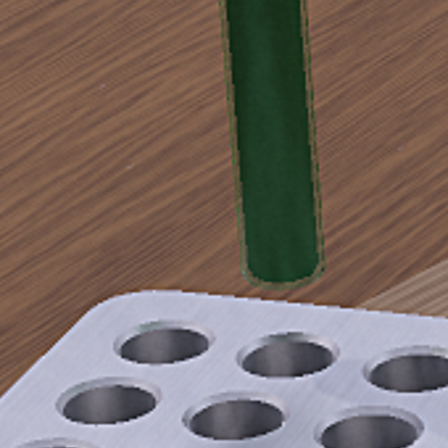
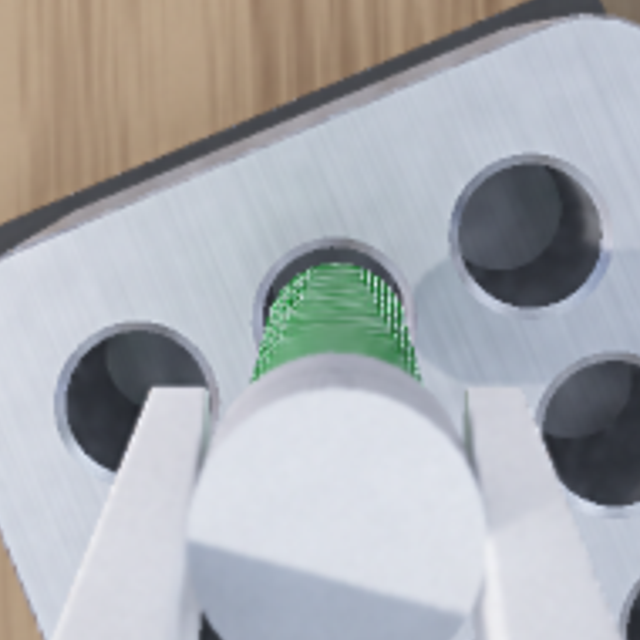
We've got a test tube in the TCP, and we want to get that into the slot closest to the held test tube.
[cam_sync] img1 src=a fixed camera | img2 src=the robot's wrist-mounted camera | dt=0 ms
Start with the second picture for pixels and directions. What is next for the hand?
It's lined up and straight, so guide it straight in.
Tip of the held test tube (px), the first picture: [284, 274]
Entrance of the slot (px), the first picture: [287, 355]
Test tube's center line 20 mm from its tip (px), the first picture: [273, 140]
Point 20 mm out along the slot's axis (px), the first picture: [277, 223]
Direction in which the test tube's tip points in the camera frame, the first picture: [0.08, 0.93, 0.36]
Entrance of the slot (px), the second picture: [334, 320]
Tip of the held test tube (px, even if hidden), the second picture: [336, 332]
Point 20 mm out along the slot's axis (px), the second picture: [335, 348]
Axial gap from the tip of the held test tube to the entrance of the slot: 12.2 mm
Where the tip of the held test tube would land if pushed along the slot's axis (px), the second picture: [336, 316]
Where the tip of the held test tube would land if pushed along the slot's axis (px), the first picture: [290, 354]
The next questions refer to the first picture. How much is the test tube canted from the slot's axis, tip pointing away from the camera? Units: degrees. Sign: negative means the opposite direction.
-0.3
